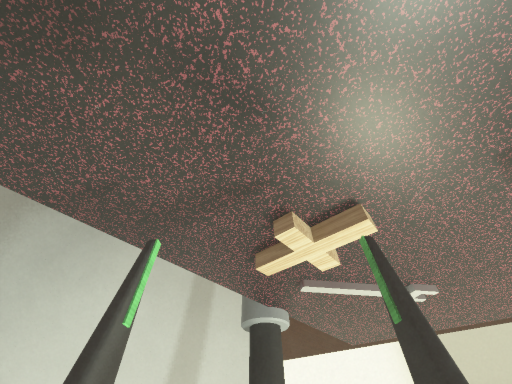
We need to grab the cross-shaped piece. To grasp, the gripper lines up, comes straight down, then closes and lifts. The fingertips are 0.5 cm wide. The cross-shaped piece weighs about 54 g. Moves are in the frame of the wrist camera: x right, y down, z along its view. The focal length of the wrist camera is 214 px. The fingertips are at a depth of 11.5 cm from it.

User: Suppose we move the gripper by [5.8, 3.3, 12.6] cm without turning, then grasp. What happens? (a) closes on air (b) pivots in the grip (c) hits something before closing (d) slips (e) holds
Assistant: e
